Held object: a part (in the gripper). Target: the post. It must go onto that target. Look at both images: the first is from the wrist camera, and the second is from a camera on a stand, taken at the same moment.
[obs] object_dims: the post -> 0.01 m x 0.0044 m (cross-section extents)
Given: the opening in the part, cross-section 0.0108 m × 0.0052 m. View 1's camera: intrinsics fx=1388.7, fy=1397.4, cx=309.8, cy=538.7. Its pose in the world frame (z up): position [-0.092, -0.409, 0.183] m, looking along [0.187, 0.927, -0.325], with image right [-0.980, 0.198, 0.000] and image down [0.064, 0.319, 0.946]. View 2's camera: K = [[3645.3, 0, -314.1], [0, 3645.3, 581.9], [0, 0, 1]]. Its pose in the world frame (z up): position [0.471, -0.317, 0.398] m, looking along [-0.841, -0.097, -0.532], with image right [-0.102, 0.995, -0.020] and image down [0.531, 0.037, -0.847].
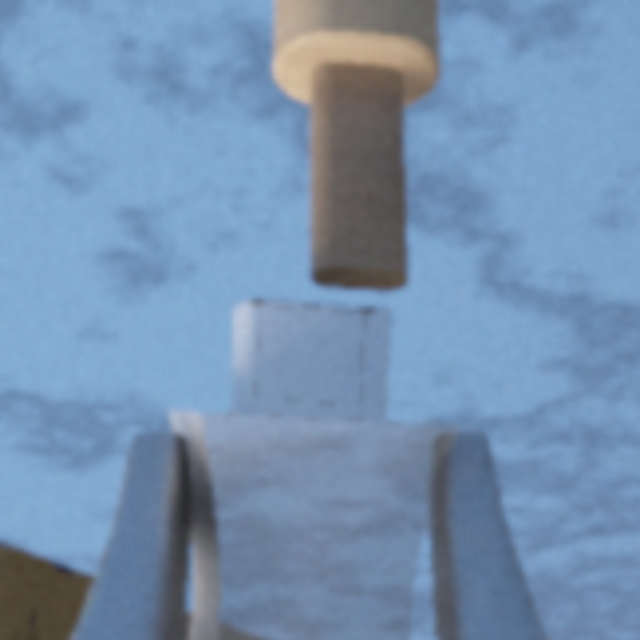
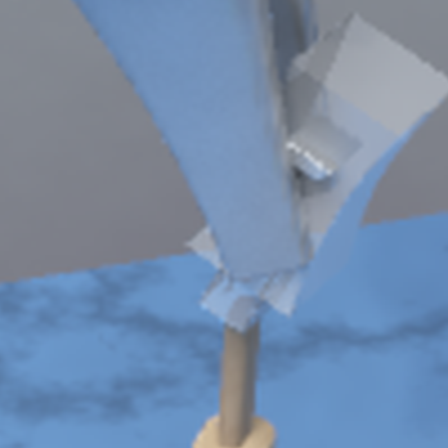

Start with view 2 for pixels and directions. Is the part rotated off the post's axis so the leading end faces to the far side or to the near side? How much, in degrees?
6° to the far side
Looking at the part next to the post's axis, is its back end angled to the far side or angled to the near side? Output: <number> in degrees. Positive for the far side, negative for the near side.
-6
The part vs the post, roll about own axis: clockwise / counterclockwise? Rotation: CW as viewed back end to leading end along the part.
Clockwise
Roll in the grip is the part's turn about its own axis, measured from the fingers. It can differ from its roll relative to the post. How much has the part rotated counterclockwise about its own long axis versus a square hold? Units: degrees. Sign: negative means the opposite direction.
-14
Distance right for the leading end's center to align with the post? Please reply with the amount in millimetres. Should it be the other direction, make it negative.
1.1
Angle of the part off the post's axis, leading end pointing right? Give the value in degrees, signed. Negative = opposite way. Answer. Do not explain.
-23
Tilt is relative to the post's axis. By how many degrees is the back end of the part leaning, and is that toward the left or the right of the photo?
23°, toward the right.
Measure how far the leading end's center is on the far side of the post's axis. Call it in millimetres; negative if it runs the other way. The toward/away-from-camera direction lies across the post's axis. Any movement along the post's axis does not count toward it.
-4.7
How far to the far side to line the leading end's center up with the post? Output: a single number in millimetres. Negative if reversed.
4.7
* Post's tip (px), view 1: (359, 279)
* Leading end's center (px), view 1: (312, 306)
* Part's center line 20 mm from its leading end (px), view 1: (303, 506)
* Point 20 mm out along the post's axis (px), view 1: (362, 463)
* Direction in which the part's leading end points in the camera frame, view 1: [0.05, -1.00, -0.08]
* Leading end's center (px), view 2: (237, 303)
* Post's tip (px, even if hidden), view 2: (243, 308)
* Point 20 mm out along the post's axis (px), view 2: (251, 199)
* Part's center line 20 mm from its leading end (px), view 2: (292, 211)
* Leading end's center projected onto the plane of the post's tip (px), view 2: (236, 321)
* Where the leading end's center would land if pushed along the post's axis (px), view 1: (312, 277)
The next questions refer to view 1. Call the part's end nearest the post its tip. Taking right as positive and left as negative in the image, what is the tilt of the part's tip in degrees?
3°
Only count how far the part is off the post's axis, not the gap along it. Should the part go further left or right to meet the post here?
right
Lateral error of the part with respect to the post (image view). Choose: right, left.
Left
